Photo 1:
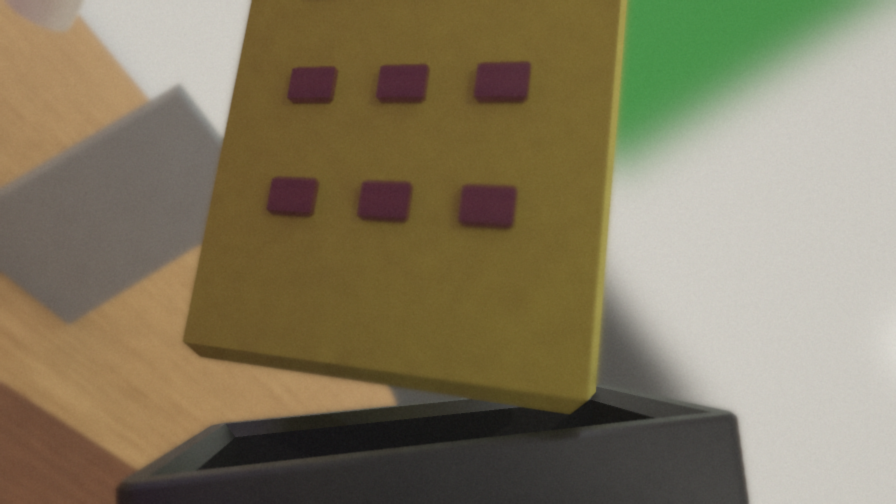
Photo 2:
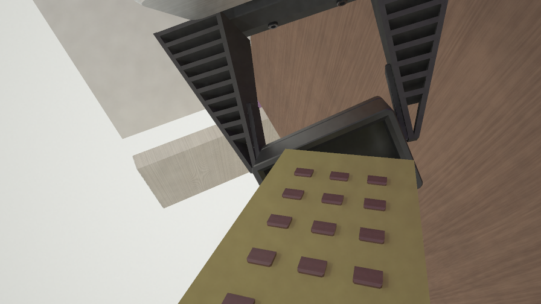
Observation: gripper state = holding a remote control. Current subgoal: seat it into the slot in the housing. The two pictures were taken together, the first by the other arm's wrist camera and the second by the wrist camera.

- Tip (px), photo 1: (397, 381)
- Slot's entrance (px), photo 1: (433, 418)
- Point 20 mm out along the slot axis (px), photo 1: (420, 233)
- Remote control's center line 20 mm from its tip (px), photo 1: (422, 198)
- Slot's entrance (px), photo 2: (334, 177)
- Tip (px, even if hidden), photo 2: (345, 177)
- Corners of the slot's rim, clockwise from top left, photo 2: (262, 172), (385, 120), (410, 182), (291, 225)
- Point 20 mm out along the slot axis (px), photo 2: (337, 204)
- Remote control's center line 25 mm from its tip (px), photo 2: (333, 221)
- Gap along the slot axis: 4 mm
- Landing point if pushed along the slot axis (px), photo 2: (344, 172)
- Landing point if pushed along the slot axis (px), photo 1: (399, 422)
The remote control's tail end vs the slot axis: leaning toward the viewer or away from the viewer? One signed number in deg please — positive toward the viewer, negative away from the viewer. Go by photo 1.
-1.3
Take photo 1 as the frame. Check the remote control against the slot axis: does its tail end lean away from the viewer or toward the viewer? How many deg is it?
1.3° away
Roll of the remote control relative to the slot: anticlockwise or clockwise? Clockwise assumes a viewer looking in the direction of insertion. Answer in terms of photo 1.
Clockwise
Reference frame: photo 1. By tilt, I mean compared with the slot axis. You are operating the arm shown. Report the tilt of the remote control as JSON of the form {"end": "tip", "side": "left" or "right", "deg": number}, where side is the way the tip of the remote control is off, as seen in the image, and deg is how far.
{"end": "tip", "side": "left", "deg": 11.7}
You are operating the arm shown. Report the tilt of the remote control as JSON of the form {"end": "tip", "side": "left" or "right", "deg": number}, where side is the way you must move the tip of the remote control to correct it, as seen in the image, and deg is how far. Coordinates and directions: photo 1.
{"end": "tip", "side": "right", "deg": 11.7}
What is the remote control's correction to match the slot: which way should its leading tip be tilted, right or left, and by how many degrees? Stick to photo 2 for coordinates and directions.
Left, 11.2 degrees
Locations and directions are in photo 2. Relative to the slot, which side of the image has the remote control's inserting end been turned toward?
Right
